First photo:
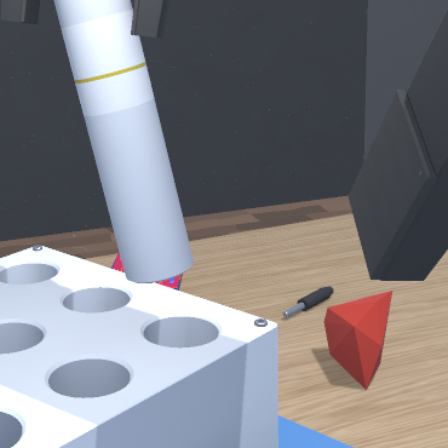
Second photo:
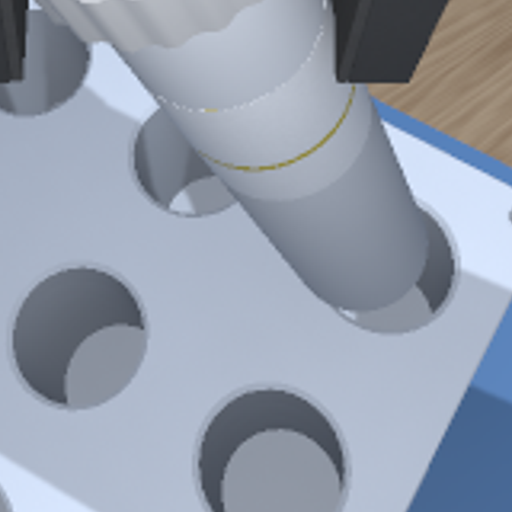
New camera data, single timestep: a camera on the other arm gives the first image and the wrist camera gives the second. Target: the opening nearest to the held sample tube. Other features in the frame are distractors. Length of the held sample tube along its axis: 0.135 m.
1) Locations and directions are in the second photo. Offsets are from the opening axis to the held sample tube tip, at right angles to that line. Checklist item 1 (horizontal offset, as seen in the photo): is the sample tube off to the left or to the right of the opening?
Left

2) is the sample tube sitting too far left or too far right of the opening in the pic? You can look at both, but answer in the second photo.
too far left

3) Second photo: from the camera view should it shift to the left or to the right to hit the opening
to the right

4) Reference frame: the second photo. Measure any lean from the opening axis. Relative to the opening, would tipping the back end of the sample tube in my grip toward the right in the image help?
Yes

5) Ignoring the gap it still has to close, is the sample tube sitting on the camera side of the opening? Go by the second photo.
Yes
